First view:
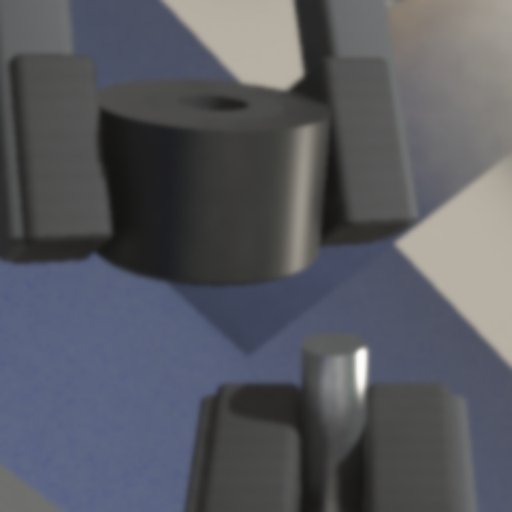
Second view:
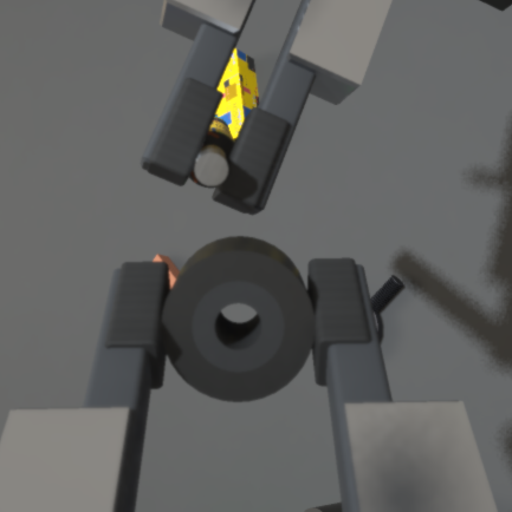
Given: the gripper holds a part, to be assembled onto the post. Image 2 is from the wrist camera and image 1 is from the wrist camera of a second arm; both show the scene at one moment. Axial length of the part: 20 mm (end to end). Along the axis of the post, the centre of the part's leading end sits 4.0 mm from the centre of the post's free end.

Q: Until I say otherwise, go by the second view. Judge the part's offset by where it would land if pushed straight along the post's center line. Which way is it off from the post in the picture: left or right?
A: Right
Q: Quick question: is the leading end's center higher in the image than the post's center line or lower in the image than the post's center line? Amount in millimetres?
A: lower, 30.5 mm
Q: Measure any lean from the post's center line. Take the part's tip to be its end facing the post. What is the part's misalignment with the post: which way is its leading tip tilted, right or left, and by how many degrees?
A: Right, 3 degrees
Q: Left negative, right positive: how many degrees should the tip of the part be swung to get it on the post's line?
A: -3°
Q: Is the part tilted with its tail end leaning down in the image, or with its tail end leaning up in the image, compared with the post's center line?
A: up
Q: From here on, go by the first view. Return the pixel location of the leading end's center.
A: (204,248)
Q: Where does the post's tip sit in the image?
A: (334,344)
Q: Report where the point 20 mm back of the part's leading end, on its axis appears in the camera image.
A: (213,105)
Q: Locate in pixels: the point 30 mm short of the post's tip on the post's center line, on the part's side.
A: (337,91)
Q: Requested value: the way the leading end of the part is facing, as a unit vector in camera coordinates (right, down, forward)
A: [-0.09, 0.96, 0.27]
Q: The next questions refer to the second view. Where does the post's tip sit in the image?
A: (211,169)
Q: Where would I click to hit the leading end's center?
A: (239,302)
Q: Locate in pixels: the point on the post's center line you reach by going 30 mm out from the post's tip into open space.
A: (211,187)
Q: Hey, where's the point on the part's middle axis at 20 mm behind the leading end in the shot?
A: (238,326)
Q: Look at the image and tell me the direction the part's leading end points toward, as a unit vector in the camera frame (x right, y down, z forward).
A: [0.00, -0.04, 1.00]
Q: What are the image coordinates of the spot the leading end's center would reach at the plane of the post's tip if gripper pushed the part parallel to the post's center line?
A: (238,297)
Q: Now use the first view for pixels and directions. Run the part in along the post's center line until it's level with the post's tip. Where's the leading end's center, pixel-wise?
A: (204,276)
